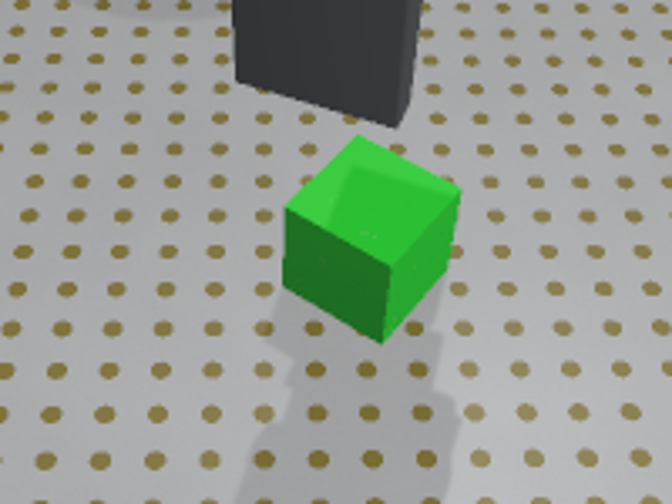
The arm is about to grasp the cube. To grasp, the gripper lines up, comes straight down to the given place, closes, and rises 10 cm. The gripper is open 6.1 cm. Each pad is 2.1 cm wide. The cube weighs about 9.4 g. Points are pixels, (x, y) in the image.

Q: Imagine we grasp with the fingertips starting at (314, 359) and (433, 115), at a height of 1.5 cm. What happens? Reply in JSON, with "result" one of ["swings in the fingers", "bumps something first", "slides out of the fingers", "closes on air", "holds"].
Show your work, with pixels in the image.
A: Way in: clear.
The fingers overlap it by 0.7 cm from their tips.
Width at the pads: 2.6 cm
Once gripped, the pads press on it head-on.
Weight: about 9.4 g
Center of mass: (369, 239), 0.2 cm horizontally from the middle of where it's gripped
The pads can hold that.
Answer: {"result": "holds"}
